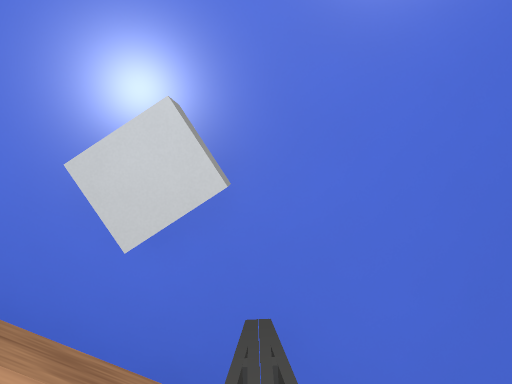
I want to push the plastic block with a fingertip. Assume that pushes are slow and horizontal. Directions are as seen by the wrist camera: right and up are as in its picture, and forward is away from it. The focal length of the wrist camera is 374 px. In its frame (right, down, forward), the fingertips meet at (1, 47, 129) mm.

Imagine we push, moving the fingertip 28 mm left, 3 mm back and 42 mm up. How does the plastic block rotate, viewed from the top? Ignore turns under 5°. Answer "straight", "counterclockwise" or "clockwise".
straight
